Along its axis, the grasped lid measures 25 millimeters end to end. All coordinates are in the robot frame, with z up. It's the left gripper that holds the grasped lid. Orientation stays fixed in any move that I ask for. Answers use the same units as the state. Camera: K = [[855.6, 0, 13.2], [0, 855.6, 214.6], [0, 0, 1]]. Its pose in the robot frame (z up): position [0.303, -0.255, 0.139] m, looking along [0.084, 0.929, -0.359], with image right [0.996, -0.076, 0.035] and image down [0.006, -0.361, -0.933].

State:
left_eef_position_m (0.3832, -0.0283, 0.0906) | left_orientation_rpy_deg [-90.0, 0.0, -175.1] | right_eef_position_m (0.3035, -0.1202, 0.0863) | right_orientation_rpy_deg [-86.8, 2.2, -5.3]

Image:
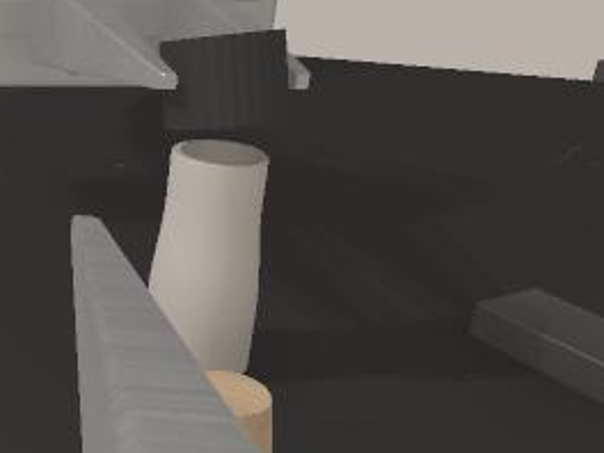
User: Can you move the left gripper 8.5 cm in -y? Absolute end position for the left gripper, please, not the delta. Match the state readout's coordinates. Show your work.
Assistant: Now at (0.3832, -0.0283, 0.0906)
Move by (0.0000, -0.0850, 0.0000)
x: 0.3832 + 0.0000 = 0.3832
y: -0.0283 - 0.0850 = -0.1133
z: 0.0906 + 0.0000 = 0.0906
So: (0.3832, -0.1133, 0.0906)
